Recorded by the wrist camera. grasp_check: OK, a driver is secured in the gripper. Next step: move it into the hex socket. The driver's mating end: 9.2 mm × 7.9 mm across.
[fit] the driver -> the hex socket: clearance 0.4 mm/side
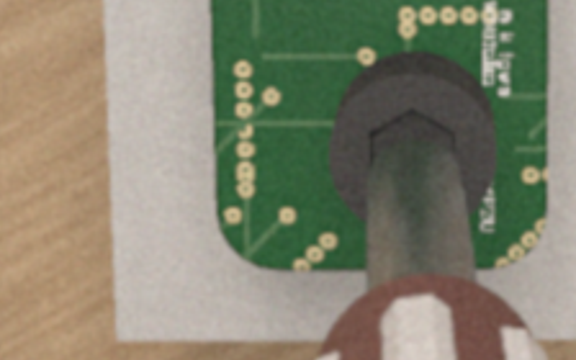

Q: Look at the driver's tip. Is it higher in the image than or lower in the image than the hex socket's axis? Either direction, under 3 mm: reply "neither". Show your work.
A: Tip at (412, 156), hex socket at (412, 156)
Gap along the axis ≈ 1.3 mm
Pushed straight in, it lands at (412, 153)
Its miss has a component of 3.0 px toward the top of the picture
Scale that way ≈ 9.63 px/mm
Offset = 3.0 / 9.63 = 0.3 mm
Final answer: neither
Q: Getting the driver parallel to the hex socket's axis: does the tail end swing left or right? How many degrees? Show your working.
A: Tip at (412, 156)
50 mm back along its center line: (425, 336)
If it were straight, that would be at (398, 314)
The difference has a component of 26.7 px right
At about 13.0 px/mm, that's 26.7 / 13.0 = 2.1 mm
Its tail end leans asin(2.1 / 50) = 2° that way, so its tip points left
Final answer: left, 2 deg
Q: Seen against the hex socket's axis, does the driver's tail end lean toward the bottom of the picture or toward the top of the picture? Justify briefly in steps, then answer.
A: Tip at (412, 156)
50 mm back along its center line: (425, 336)
If it were straight, that would be at (398, 314)
The difference has a component of 23.0 px toward the bottom of the picture
At about 12.39 px/mm, that's 23.0 / 12.39 = 1.9 mm
Its tail end leans asin(1.9 / 50) = 2° that way, so its tip points toward the top of the picture
Final answer: down
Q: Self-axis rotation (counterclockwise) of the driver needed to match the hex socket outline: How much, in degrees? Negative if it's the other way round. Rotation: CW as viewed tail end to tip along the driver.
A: 0
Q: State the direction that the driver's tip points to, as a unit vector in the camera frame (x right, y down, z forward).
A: [-0.06, -0.25, 0.97]
